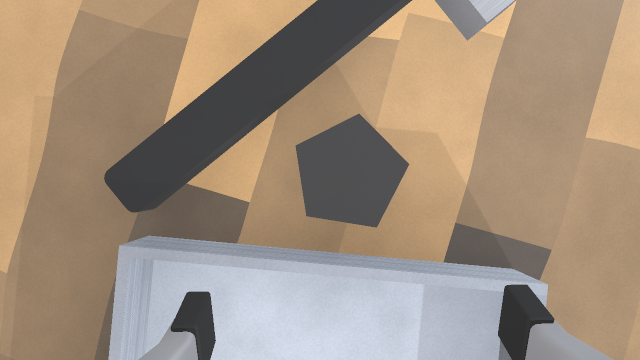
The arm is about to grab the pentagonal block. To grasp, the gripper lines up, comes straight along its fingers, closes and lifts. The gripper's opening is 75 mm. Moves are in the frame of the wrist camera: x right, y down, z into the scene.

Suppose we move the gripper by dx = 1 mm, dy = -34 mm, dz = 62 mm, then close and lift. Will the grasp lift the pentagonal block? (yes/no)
yes

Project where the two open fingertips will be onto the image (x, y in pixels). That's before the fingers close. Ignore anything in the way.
(251, 184) and (440, 180)

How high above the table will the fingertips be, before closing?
13 mm

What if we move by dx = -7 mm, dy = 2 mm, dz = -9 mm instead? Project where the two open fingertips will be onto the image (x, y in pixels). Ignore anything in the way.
(174, 337) and (484, 330)

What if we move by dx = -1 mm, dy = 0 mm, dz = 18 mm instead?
(224, 298) and (473, 293)
